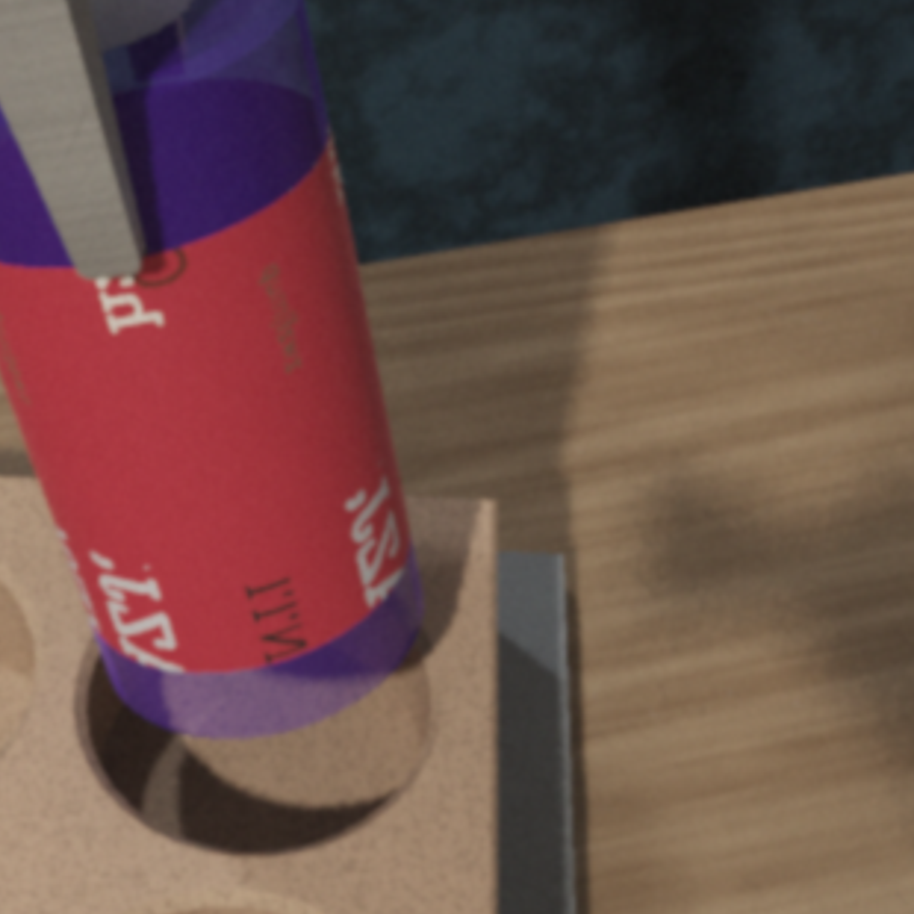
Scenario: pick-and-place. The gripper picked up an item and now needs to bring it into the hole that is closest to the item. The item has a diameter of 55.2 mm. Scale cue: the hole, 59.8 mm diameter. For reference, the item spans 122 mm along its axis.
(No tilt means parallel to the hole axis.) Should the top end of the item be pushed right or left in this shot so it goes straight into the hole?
Right.
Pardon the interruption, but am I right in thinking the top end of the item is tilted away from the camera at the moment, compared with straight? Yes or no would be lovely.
Yes
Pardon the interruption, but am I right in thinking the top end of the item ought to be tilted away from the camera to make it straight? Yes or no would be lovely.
No
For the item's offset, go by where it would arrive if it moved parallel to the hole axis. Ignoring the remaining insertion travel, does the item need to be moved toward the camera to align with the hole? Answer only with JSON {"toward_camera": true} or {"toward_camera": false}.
{"toward_camera": true}
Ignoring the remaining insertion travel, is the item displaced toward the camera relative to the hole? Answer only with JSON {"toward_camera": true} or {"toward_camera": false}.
{"toward_camera": false}
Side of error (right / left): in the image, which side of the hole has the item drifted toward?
Right
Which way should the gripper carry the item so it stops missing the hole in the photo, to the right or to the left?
It should carry it to the left.
